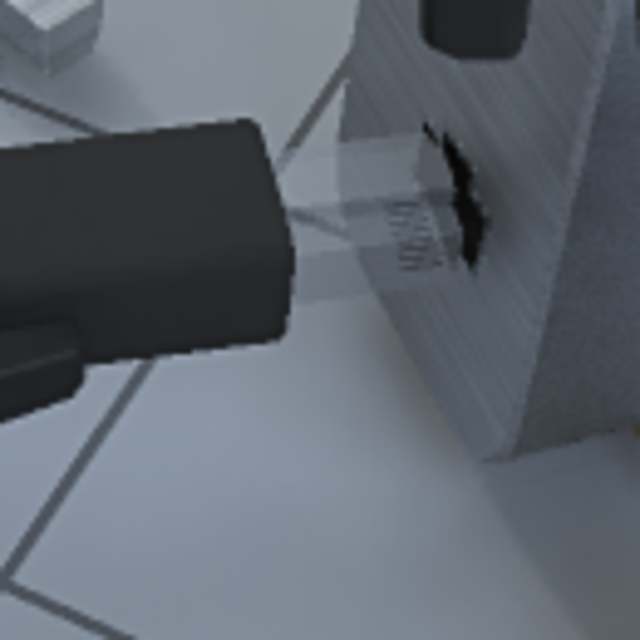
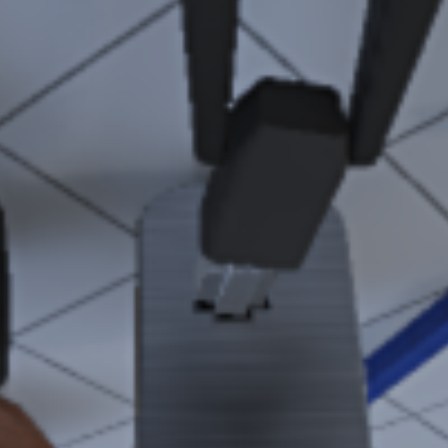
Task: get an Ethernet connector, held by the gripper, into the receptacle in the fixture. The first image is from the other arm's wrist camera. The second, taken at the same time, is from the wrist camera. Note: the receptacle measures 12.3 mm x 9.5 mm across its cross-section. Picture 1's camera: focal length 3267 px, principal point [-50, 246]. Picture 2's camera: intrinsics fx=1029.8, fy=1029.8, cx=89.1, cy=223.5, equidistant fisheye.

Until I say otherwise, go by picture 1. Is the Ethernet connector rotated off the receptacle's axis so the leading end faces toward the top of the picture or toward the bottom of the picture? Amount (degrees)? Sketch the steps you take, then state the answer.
Leading end at [442, 207]
30 mm back along its center line: [98, 250]
If it were straight, that would be at [115, 290]
The difference has a component of 43.4 px toward the top of the picture
At about 11.88 px/mm, that's 43.4 / 11.88 = 3.7 mm
Its back end leans asin(3.7 / 30) = 7° that way, so its leading end points toward the bottom of the picture
Final answer: down, 7°

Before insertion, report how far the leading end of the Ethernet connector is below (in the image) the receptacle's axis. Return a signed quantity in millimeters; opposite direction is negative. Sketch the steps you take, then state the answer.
Leading end at [442, 207], receptacle at [449, 197]
Gap along the axis ≈ 1.2 mm
Pushed straight in, it lands at [454, 204]
Its miss has a component of 7.7 px toward the bottom of the picture
Scale that way ≈ 11.65 px/mm
Offset = 7.7 / 11.65 = 0.7 mm
Final answer: 0.7

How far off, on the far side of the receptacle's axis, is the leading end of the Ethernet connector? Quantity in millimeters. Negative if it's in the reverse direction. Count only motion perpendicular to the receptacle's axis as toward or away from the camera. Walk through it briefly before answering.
Picture 1: leading end at [442, 207], receptacle at [449, 197]
Picture 2: leading end at [228, 288], receptacle at [233, 291]
Let g be the gap along the axis, d the offset away from picture 1's camera, and s the offset downward in picture 1
s ≈ 0.7 mm
In picture 1 it looks 0.8 mm out along the axis: 0.93 g + 0.37 d = 0.8
In picture 2 it looks 0.4 mm out along the axis: 0.55 g + 0.73 d + 0.41 s = 0.4
Solving: g = 1.1 mm, d = -0.7 mm
Final answer: -0.7

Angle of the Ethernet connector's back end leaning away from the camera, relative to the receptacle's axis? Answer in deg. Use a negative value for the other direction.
7
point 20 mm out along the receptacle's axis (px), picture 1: [234, 252]
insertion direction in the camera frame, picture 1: [0.95, -0.23, 0.22]
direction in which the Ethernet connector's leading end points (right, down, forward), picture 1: [0.99, -0.12, 0.10]
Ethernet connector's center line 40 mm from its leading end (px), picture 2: [292, 130]
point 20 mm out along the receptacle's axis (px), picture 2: [241, 221]
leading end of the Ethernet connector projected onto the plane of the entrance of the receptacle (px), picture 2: [227, 292]

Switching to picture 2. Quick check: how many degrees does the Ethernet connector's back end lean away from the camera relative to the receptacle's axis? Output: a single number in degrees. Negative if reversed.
3
